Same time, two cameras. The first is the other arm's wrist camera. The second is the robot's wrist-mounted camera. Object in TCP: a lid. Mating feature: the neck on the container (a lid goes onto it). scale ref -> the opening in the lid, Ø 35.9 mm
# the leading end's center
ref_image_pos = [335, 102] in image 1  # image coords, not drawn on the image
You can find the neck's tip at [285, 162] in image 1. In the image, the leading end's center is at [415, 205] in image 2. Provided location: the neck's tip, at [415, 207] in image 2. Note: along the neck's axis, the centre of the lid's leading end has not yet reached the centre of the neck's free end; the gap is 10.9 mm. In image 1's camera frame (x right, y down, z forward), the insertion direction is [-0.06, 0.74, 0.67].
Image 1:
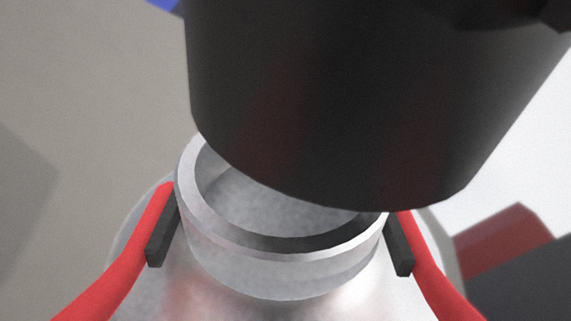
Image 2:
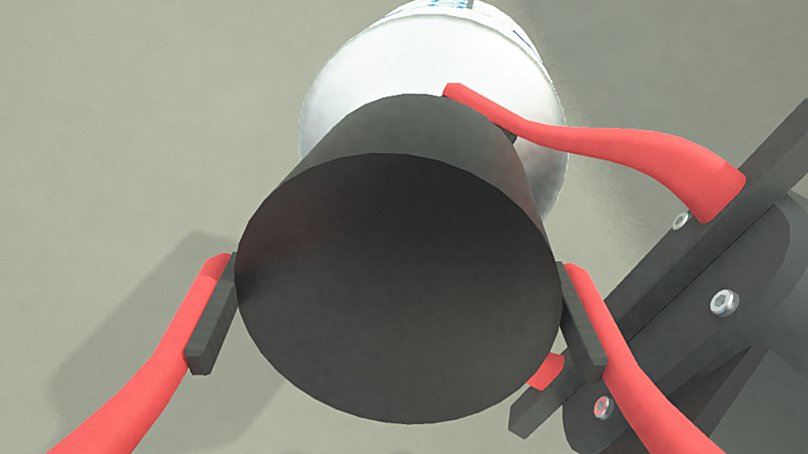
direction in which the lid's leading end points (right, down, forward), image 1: [-0.13, 0.73, 0.67]
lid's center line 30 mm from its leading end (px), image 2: [394, 302]
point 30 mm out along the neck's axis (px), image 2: [390, 298]
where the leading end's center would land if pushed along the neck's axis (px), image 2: [422, 179]
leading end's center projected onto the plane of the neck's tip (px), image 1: [325, 159]

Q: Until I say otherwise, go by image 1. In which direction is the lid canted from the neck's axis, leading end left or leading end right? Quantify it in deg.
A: left, 4 deg

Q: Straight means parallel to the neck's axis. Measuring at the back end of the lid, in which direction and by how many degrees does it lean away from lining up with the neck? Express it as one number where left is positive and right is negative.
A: -4°

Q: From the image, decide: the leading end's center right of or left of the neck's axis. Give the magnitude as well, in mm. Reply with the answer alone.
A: right, 6.3 mm

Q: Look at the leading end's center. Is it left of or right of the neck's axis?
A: right

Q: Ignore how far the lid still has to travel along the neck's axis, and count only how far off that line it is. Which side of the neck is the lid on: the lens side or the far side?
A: the far side

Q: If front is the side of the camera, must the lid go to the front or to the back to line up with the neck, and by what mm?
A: To the front, 2.1 mm.

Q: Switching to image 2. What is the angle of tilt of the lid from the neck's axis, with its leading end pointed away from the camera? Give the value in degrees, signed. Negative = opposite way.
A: 4

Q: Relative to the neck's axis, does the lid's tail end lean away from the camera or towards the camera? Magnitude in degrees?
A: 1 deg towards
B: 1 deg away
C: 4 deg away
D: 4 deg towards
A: D
